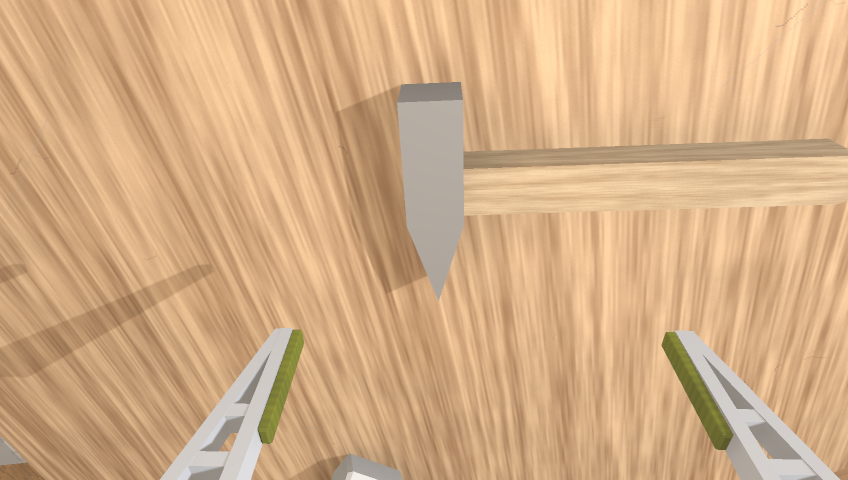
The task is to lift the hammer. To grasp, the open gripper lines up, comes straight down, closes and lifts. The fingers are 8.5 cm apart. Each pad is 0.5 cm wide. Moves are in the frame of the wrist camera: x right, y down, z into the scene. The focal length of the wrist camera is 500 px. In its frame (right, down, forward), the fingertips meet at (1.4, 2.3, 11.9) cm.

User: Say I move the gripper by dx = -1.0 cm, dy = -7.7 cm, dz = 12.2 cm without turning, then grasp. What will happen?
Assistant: It's held firmly, and lifts cleanly.

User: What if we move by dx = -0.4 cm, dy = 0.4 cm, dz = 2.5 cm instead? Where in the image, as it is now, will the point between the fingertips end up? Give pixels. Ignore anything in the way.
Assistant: (458, 335)

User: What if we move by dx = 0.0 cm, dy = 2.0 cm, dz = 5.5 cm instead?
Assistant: (463, 362)

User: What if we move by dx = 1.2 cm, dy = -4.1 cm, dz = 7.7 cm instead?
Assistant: (488, 194)

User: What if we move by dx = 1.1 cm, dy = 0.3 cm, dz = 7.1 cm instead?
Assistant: (487, 308)
